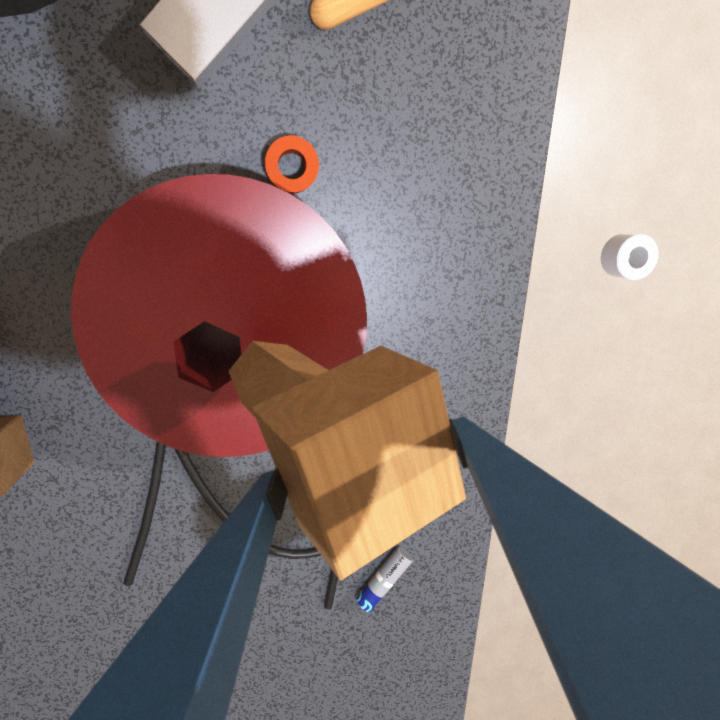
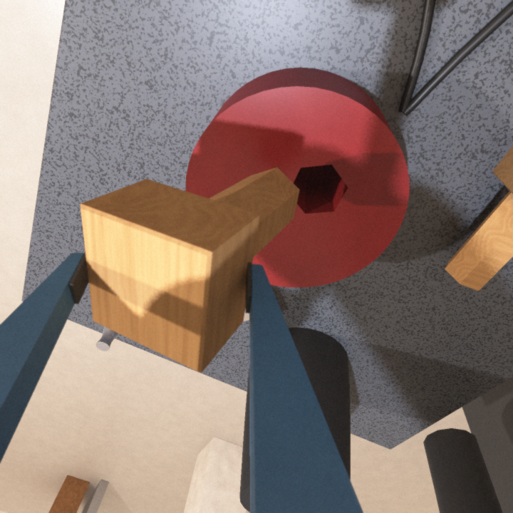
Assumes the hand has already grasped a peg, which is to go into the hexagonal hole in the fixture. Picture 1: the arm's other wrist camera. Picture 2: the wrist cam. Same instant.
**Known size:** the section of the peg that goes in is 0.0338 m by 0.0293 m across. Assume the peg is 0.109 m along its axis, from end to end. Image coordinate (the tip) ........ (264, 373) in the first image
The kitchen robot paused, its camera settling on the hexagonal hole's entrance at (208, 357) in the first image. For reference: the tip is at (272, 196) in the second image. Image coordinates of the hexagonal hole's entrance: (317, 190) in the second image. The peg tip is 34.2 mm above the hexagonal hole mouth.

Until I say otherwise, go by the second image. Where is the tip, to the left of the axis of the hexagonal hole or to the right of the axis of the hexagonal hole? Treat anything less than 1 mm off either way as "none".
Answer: Left
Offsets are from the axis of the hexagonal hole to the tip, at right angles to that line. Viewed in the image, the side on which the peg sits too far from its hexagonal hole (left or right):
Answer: Left
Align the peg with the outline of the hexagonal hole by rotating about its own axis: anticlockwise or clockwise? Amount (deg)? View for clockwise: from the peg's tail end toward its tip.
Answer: Clockwise, 15°
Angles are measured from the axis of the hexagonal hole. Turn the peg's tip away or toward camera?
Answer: toward
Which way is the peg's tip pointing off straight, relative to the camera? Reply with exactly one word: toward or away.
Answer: away
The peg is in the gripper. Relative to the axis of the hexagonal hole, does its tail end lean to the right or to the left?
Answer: Left
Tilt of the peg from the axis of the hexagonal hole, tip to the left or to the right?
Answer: Right
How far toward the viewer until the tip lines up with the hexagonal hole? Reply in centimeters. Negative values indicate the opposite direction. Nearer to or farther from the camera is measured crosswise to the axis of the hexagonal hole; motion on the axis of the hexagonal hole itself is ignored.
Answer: -1.12
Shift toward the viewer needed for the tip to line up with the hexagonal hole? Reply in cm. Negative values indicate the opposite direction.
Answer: -1.12
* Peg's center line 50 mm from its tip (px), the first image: (308, 409)
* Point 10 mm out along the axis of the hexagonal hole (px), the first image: (206, 362)
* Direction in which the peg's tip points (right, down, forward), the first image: [-0.48, -0.25, 0.84]
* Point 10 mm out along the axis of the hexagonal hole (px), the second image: (318, 197)
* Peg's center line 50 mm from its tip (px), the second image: (229, 228)
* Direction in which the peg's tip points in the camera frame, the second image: [0.42, -0.41, 0.81]
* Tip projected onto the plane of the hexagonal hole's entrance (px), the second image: (276, 171)
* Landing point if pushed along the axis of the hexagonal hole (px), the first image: (266, 354)
